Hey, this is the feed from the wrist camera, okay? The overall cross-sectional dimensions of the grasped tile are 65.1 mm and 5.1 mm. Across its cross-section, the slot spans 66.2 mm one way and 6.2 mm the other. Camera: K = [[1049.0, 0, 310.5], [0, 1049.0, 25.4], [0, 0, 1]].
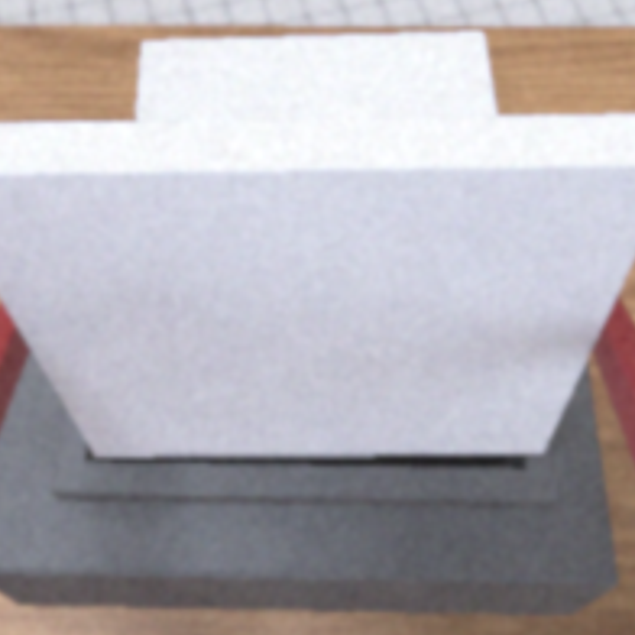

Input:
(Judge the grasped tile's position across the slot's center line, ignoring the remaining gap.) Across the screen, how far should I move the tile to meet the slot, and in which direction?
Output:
1.9 mm to the left
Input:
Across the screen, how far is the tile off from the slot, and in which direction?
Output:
1.9 mm to the right
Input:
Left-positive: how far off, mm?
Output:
-1.9 mm
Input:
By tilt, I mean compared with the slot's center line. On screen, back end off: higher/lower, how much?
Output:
Higher, 3°
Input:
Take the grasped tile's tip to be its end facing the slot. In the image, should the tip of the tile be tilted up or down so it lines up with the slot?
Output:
up
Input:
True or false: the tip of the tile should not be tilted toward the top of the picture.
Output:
False
